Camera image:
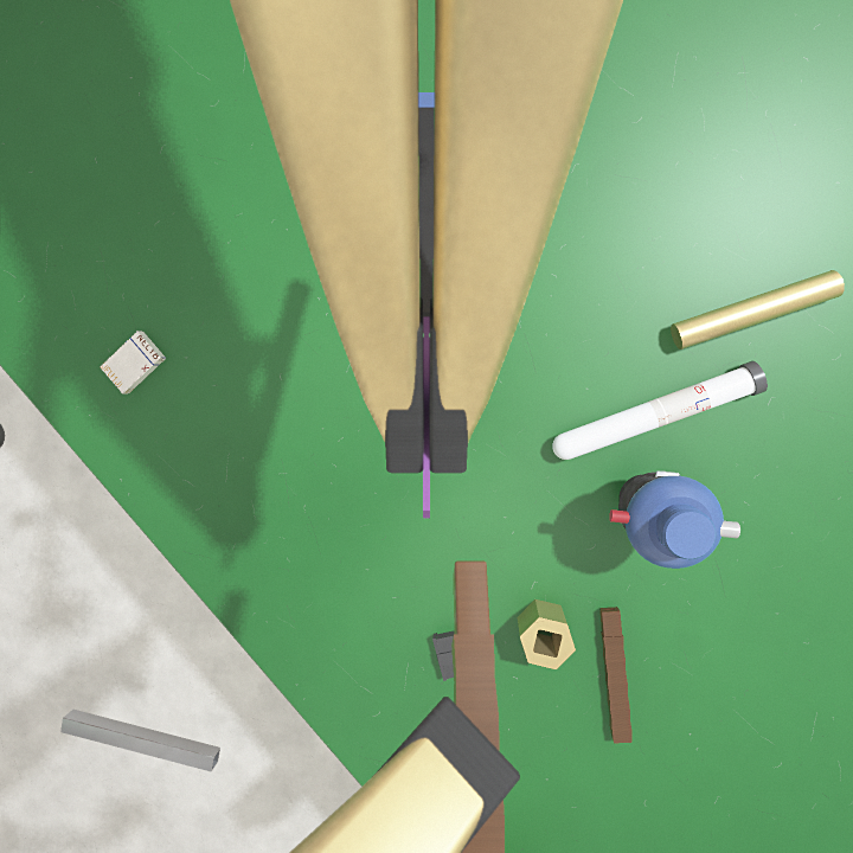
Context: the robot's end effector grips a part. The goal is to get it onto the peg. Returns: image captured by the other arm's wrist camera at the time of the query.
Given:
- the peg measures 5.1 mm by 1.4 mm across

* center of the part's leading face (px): (469, 568)
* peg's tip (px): (426, 514)
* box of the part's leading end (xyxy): [452, 560, 486, 575]
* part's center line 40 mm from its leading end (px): (478, 796)
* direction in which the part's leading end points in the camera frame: [0.00, -0.86, 0.51]
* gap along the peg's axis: 11.6 mm
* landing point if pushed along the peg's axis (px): (467, 514)
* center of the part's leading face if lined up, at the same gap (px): (426, 568)
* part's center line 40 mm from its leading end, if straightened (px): (476, 796)
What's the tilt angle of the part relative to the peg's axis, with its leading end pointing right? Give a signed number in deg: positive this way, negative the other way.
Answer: 0
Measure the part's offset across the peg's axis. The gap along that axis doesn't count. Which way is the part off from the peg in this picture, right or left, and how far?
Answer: Right, 8.8 mm
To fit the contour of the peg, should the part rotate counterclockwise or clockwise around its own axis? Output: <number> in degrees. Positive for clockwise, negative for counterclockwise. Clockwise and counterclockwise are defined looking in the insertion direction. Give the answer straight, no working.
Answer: 0
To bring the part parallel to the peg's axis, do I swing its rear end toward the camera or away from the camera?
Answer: away
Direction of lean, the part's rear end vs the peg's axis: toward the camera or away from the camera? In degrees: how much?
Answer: toward, 3°
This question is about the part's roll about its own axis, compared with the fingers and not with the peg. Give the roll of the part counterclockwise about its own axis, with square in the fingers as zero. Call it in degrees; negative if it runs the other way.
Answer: 0
